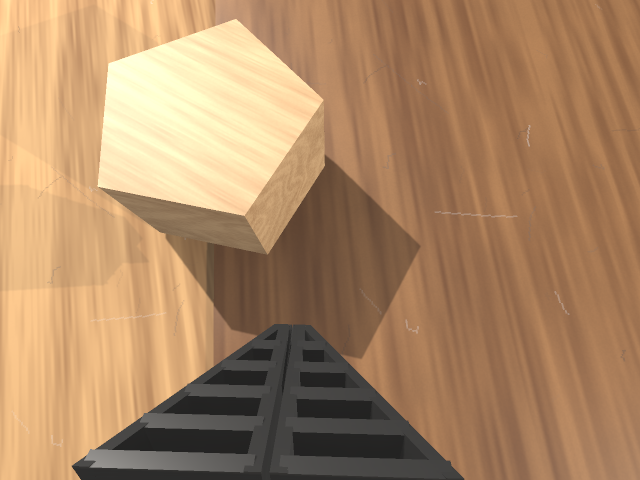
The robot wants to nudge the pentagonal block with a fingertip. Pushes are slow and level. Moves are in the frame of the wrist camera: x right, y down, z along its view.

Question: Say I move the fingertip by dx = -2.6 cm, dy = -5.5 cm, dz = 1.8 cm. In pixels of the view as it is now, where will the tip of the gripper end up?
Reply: (219, 153)

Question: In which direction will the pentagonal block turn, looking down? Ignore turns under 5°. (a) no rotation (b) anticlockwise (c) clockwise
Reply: a

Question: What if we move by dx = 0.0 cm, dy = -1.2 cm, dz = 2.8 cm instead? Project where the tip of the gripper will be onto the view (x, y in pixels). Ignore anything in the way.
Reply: (298, 280)

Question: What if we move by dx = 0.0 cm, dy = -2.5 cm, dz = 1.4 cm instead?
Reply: (296, 244)

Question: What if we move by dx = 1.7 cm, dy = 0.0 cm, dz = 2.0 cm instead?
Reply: (347, 317)

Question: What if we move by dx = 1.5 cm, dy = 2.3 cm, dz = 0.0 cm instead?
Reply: (345, 413)
